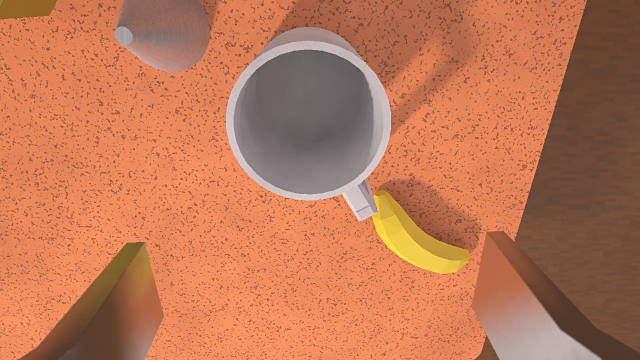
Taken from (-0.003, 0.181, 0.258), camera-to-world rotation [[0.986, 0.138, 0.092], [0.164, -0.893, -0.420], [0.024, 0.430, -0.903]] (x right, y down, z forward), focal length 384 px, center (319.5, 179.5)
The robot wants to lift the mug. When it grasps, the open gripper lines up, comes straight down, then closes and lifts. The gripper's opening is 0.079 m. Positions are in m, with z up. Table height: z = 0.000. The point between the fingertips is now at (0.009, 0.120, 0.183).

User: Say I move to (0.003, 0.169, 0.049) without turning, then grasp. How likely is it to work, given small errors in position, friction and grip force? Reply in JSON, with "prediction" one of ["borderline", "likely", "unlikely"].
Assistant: {"prediction": "unlikely"}
